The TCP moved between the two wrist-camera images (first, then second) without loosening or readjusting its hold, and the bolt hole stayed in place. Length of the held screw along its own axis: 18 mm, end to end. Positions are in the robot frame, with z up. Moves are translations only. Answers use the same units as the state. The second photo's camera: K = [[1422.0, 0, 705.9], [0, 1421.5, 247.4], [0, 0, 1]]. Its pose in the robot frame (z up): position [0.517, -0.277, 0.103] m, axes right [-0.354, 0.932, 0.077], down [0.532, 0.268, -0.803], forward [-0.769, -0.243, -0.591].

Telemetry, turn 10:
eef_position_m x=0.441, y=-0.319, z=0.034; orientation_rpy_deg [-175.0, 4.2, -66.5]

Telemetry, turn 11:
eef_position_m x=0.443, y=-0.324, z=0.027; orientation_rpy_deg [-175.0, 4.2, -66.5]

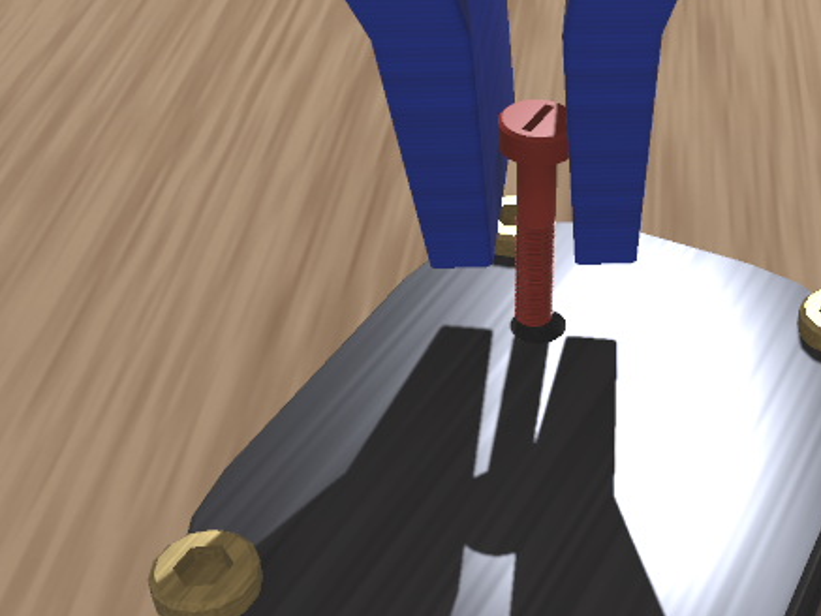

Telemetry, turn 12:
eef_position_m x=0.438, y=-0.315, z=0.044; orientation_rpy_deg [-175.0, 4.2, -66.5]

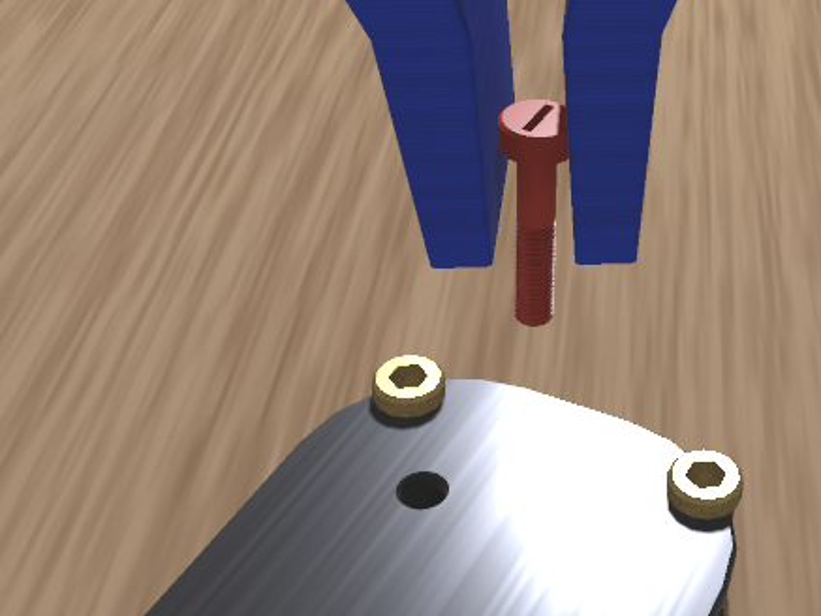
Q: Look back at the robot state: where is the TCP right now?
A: x=0.438, y=-0.315, z=0.044
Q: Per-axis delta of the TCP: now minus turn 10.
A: x=-0.003, y=0.004, z=0.010
